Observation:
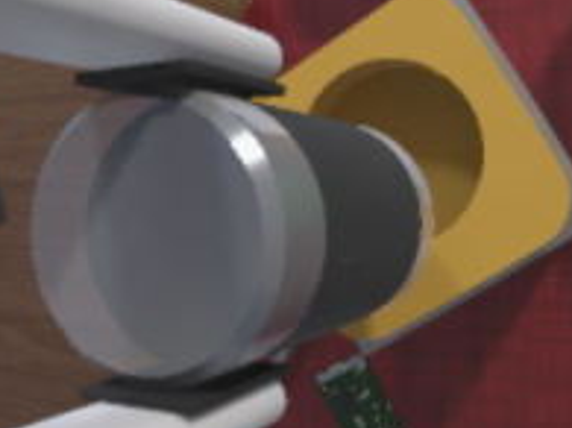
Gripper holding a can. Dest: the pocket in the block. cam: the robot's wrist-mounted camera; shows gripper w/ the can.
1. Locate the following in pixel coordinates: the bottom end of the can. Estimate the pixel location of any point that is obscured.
(342, 222)
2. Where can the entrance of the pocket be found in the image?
(389, 153)
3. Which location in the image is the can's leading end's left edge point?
(264, 219)
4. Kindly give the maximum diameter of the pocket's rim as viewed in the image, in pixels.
190 px
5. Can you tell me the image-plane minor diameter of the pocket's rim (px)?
184 px
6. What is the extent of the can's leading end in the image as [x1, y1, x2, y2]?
[264, 134, 426, 308]
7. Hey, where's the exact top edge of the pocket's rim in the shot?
(388, 58)
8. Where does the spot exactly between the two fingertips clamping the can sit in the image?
(236, 230)
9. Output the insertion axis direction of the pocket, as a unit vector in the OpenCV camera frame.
[0.43, -0.07, 0.90]
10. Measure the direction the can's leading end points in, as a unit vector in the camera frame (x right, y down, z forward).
[0.52, -0.05, 0.85]
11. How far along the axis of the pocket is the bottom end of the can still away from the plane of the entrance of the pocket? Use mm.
Can't tell exactly when looking along the axis: probably 4 to 23 mm. A look from the side would settle it.
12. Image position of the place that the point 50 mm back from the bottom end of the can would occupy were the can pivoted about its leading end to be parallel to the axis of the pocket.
(256, 237)
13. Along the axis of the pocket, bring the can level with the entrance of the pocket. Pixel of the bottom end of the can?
(356, 219)
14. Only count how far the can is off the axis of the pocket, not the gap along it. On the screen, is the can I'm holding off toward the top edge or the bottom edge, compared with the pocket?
bottom
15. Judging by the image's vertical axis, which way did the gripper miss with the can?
Down
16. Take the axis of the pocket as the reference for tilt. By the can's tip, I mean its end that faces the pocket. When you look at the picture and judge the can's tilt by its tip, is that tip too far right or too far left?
The tip is too far right.
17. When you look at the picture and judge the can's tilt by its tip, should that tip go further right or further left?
The tip should go further left.
